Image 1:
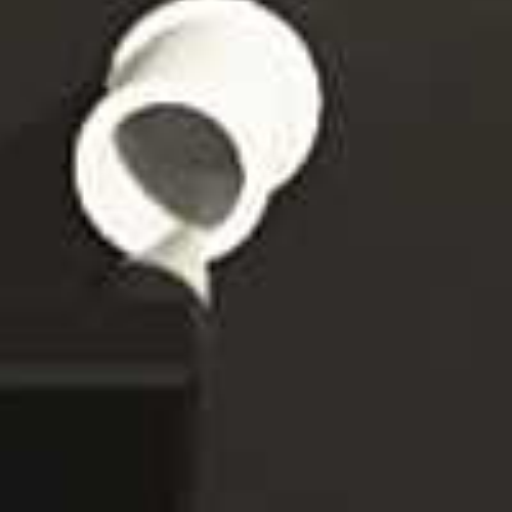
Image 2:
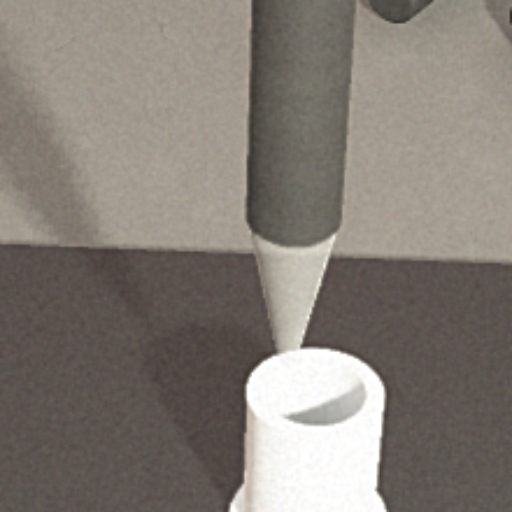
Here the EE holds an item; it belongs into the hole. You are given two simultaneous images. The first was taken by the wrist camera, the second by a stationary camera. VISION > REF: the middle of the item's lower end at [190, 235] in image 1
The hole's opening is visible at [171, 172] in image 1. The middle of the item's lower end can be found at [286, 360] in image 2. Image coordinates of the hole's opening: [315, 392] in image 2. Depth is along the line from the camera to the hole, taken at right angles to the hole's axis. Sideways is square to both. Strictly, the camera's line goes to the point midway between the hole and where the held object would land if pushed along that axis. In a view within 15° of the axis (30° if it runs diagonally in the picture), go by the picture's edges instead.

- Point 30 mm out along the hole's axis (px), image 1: [109, 279]
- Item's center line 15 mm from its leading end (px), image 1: [162, 290]
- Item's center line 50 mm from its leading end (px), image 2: [301, 46]
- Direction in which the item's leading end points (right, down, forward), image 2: [-0.03, 0.69, 0.72]
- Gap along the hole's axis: 8 mm
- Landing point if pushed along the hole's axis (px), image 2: [284, 402]
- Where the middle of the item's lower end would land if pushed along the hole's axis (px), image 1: [204, 209]
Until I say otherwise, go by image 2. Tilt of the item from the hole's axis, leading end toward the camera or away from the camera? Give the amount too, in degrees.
0°
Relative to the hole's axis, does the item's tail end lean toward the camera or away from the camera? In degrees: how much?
0°
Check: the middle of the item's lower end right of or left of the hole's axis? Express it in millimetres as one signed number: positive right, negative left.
-4
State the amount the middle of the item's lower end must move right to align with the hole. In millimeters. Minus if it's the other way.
4
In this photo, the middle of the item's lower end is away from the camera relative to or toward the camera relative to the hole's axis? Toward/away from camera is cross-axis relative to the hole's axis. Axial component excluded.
Toward
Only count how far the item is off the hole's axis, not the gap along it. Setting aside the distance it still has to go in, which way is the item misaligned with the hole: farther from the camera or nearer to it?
Nearer
